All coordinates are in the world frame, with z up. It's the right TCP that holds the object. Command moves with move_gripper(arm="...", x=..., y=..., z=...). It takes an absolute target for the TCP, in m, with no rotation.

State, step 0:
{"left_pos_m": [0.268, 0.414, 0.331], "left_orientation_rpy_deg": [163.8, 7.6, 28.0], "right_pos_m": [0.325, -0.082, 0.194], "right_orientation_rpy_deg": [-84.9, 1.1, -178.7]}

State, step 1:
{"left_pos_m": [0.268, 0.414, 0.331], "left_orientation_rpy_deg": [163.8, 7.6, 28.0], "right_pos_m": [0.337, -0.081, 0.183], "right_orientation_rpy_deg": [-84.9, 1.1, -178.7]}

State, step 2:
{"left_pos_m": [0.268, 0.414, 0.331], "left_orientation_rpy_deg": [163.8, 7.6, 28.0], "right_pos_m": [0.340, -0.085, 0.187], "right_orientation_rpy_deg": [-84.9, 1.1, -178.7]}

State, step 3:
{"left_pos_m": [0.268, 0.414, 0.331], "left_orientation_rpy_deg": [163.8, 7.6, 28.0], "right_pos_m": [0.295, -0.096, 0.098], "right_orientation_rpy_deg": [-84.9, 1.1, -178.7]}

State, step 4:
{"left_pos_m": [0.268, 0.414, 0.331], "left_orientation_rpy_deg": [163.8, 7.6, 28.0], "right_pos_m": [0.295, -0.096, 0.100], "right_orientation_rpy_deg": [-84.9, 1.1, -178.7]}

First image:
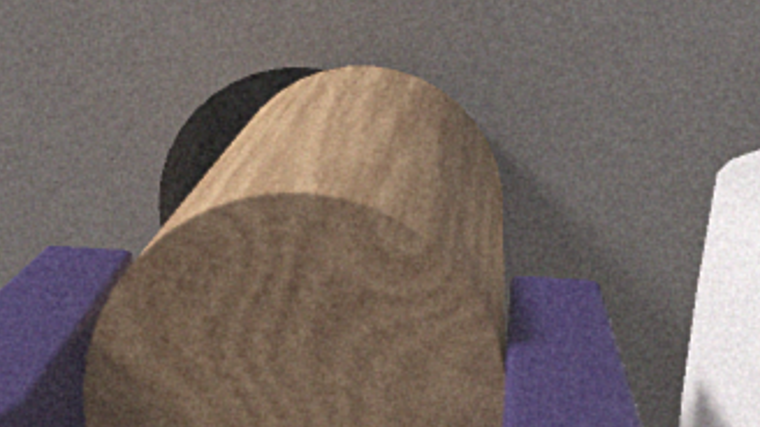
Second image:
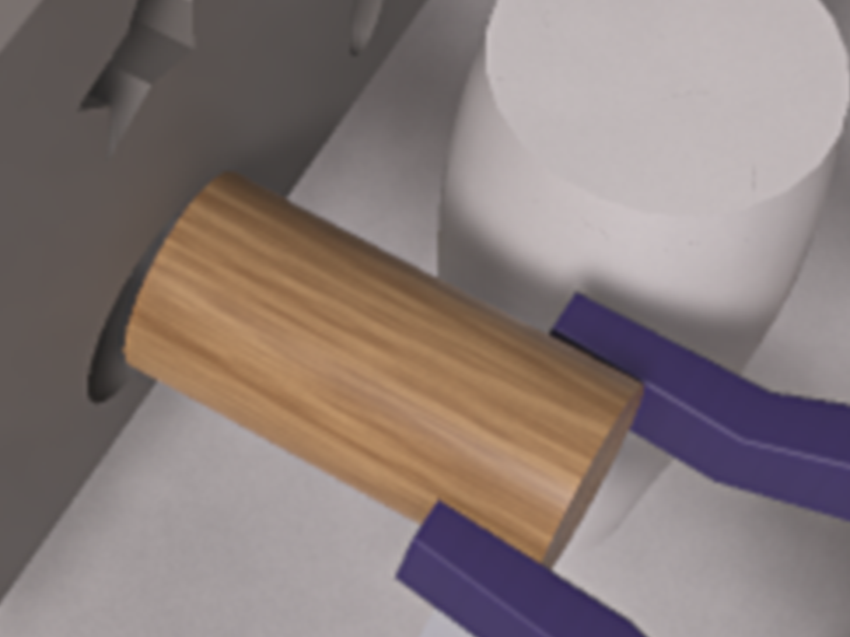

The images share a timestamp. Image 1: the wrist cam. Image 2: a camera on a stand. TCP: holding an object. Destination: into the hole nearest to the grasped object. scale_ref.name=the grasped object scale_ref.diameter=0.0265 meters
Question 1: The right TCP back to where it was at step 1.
move_gripper(arm="right", x=0.337, y=-0.081, z=0.183)

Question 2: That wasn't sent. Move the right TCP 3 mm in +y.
move_gripper(arm="right", x=0.295, y=-0.093, z=0.100)
